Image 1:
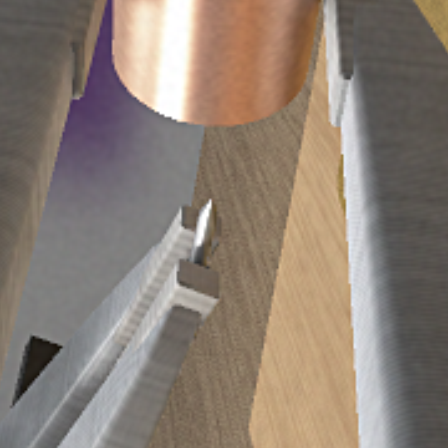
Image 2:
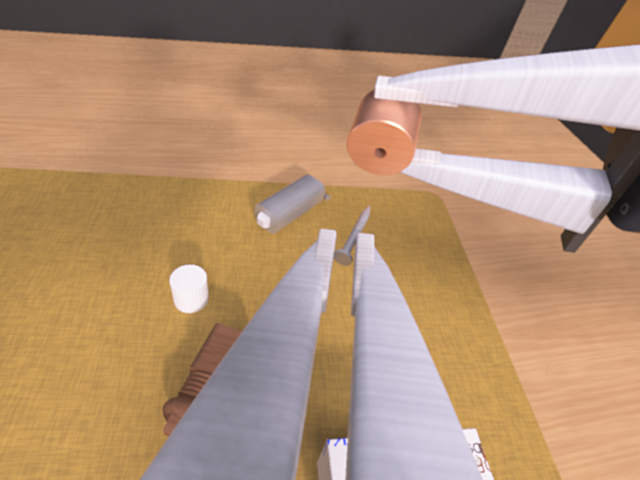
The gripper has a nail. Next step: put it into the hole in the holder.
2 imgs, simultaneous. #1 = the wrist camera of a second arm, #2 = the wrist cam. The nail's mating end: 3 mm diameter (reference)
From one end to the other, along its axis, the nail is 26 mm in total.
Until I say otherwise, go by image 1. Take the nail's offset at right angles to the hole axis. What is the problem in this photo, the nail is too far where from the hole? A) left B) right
B
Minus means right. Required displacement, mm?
1.1 mm
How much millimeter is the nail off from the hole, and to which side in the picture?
1.1 mm to the right
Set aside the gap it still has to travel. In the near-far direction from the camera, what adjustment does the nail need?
Move it farther from the camera.
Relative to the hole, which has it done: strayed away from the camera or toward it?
toward
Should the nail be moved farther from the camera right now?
Yes
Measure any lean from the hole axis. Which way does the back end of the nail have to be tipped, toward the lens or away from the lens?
Toward the lens
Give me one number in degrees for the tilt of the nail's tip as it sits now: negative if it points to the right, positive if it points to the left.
-3°
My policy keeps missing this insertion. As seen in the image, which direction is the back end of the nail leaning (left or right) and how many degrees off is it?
Left, 3 degrees
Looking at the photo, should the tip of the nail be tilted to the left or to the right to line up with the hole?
To the left.
